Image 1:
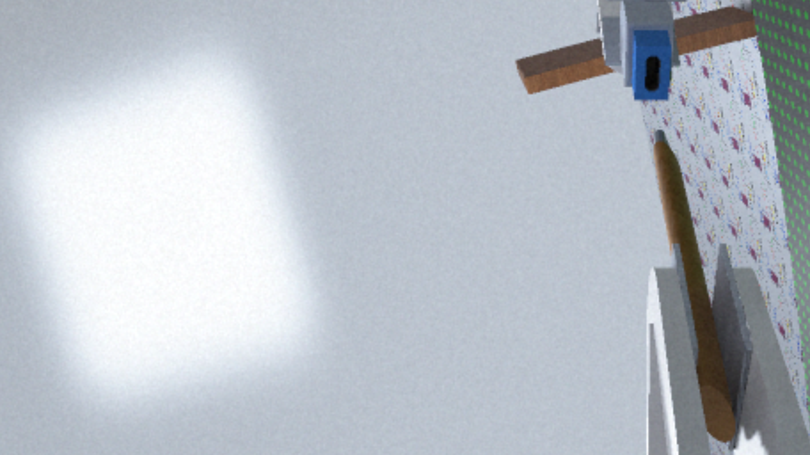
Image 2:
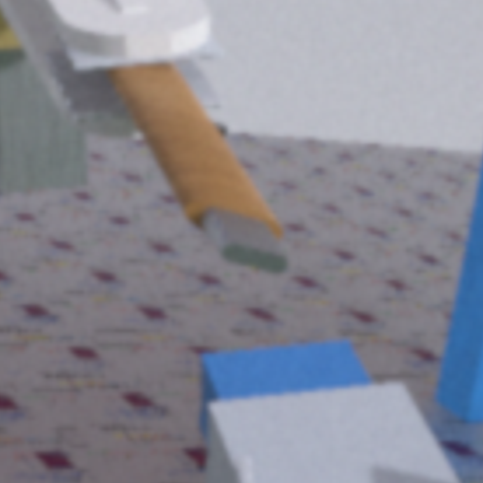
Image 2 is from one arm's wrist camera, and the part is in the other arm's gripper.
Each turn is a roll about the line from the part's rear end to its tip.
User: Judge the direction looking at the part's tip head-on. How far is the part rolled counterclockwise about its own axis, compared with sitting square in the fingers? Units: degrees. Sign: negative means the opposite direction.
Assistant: -22
